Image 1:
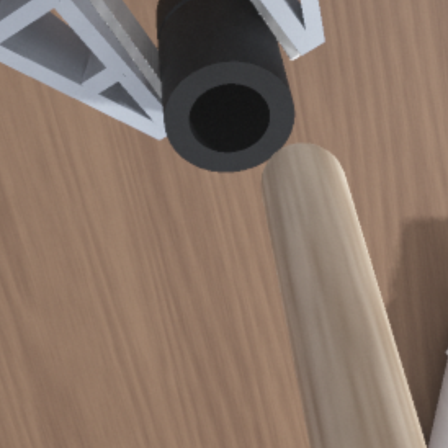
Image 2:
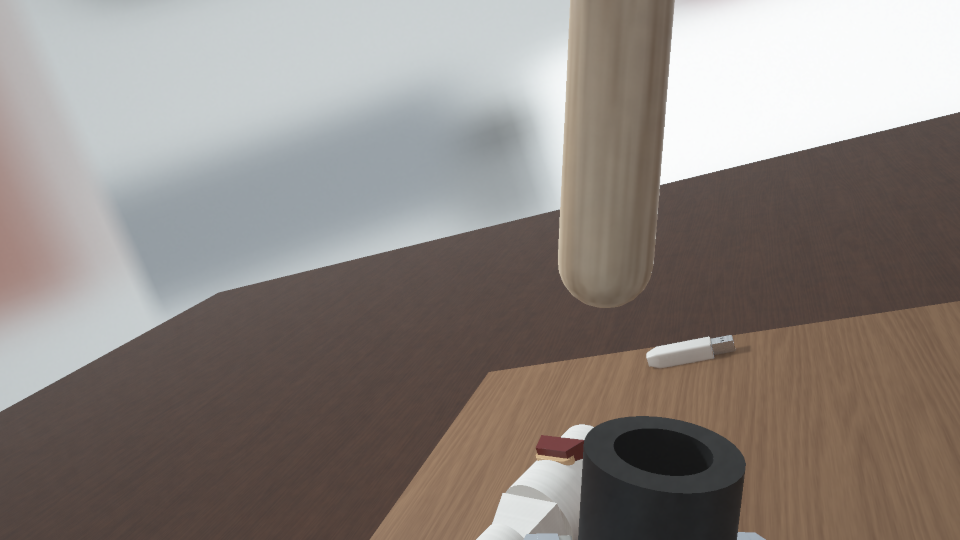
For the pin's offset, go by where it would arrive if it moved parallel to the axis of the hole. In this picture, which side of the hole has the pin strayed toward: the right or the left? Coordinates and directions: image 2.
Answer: It has strayed toward the left.
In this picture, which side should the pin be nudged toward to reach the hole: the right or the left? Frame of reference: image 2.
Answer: It should be nudged toward the right.
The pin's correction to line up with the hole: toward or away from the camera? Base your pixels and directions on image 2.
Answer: Away
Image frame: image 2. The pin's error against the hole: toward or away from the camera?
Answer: Toward
